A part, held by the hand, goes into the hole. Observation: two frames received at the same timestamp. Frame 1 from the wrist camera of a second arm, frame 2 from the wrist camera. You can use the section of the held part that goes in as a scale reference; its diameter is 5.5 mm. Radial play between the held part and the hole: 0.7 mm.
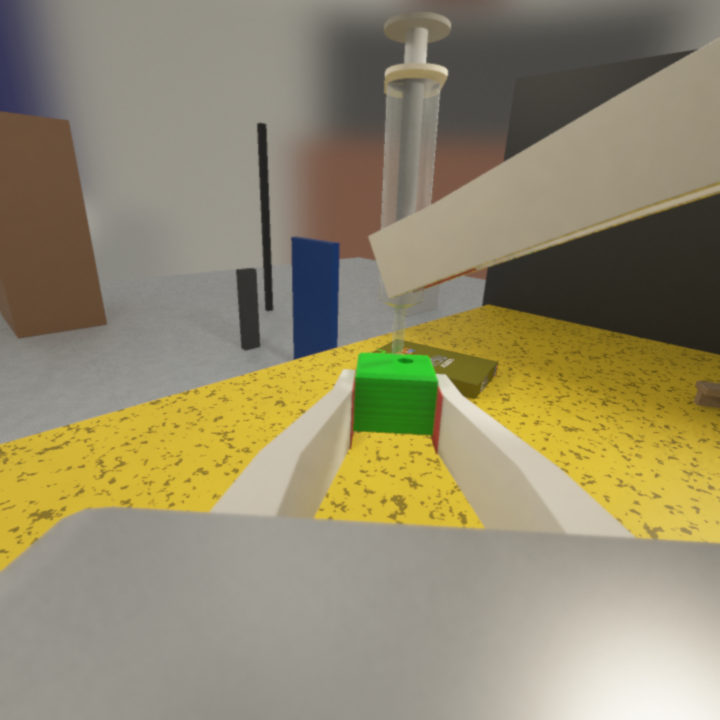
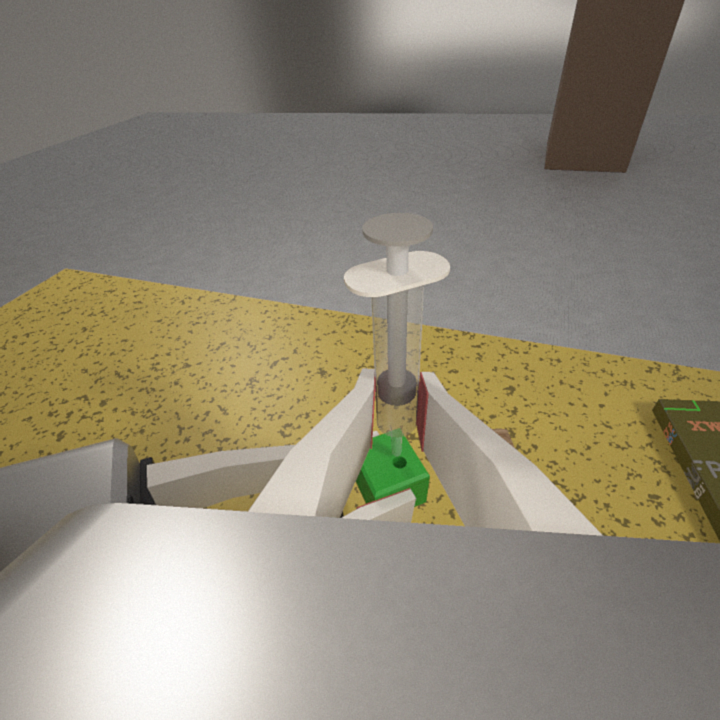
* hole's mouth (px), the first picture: [405, 360]
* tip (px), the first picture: [397, 353]
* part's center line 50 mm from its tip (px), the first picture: [404, 227]
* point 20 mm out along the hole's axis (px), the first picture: [409, 313]
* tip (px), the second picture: [396, 452]
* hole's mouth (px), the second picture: [399, 462]
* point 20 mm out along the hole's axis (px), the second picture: [401, 435]
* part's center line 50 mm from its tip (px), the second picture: [396, 376]
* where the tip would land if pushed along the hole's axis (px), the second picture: [396, 456]
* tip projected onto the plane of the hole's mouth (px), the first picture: [396, 360]
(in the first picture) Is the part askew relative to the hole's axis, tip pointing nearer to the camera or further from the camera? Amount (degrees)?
further, 1°
